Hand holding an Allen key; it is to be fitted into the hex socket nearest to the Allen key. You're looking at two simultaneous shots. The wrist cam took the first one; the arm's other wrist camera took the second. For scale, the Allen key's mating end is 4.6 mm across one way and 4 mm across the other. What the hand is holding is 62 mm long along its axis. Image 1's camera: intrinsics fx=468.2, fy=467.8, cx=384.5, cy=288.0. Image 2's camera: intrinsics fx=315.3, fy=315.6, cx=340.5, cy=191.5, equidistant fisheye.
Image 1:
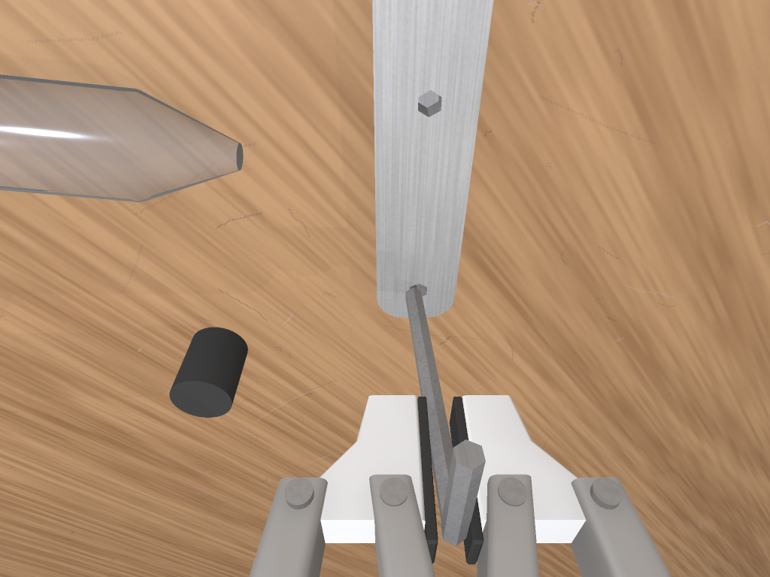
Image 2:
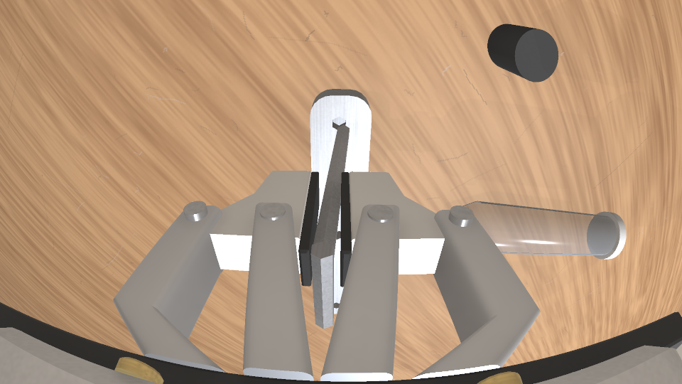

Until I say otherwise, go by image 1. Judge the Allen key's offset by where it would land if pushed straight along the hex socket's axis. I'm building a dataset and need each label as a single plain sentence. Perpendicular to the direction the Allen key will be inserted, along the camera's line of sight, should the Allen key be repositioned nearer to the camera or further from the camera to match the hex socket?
It should be repositioned further from the camera.

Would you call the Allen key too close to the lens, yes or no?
Yes

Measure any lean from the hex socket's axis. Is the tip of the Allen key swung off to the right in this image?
No.

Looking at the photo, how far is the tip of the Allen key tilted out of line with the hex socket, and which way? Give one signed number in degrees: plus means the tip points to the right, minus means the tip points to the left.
-4°

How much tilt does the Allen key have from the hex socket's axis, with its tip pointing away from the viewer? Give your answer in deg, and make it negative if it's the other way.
+1
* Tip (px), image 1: [413, 293]
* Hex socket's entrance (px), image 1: [418, 290]
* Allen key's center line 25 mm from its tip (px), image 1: [426, 365]
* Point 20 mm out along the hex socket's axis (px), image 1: [422, 346]
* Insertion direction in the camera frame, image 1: [0.00, -0.65, 0.76]
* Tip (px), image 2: [343, 130]
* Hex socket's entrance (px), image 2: [339, 123]
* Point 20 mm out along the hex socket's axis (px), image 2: [338, 146]
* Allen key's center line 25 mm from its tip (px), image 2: [337, 165]
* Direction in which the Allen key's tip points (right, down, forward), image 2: [0.07, -0.55, 0.83]
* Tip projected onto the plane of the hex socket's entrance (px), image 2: [343, 127]
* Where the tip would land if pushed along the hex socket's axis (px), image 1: [412, 286]
